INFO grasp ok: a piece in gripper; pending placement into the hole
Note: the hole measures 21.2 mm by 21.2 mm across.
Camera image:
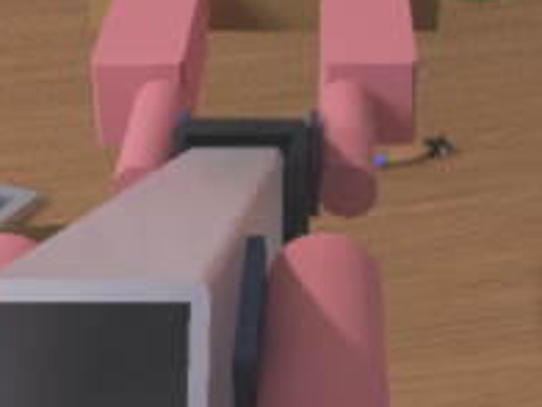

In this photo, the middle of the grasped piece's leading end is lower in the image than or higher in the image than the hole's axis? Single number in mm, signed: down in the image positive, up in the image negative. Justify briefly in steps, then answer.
Tip at [233, 200], hole at [238, 195]
Gap along the axis ≈ 11.7 mm
Pushed straight in, it lands at [238, 193]
Its miss has a component of 1.8 px up in the image
Scale that way ≈ 5.0 px/mm
Offset = 1.8 / 5.0 = 0.4 mm
Final answer: -0.4

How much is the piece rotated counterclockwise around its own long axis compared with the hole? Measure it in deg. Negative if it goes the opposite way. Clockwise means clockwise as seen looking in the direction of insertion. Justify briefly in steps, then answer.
Across its tip, its midline runs from [184, 200] to [282, 200]
Matched to the hole, that would run from [184, 200] to [282, 200]
So it's rolled about 0°
Final answer: 0

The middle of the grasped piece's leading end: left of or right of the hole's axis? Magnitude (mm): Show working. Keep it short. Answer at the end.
Tip at [233, 200], hole at [238, 195]
Gap along the axis ≈ 11.7 mm
Pushed straight in, it lands at [238, 193]
Its miss has a component of 0.1 px left
Scale that way ≈ 4.66 px/mm
Offset = 0.1 / 4.66 = 0.0 mm
Final answer: 0.0 mm
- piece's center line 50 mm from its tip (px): [204, 242]
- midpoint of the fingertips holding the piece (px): [165, 287]
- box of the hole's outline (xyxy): [187, 142, 288, 248]
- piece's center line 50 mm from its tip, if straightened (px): [203, 243]
